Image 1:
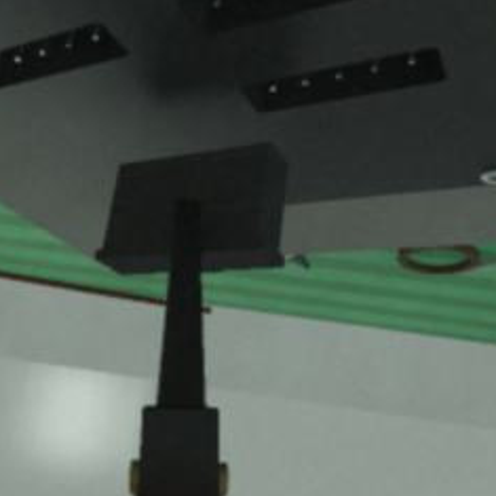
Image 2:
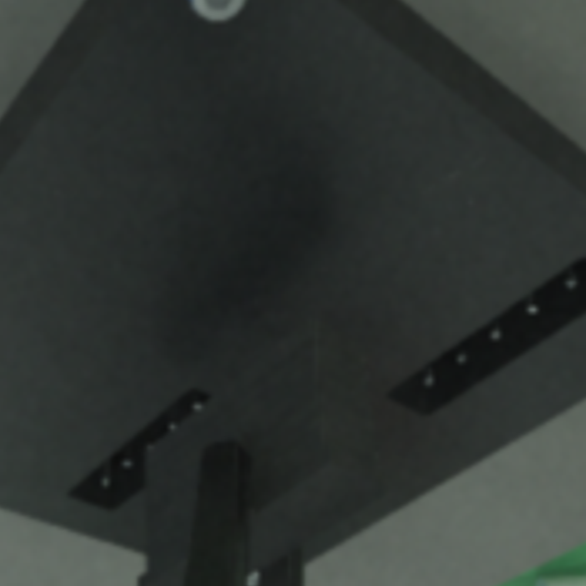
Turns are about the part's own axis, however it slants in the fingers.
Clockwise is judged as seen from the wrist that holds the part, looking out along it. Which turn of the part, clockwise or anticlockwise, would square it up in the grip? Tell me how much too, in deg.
Clockwise, 29°

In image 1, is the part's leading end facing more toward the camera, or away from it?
Away

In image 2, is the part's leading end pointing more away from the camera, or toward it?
Away

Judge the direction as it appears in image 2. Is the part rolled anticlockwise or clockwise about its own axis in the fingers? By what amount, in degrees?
Anticlockwise, 29°

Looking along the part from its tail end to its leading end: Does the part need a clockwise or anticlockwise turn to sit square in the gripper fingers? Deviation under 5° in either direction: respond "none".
Clockwise

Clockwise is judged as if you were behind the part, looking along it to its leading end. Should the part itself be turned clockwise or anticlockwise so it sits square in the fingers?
Clockwise
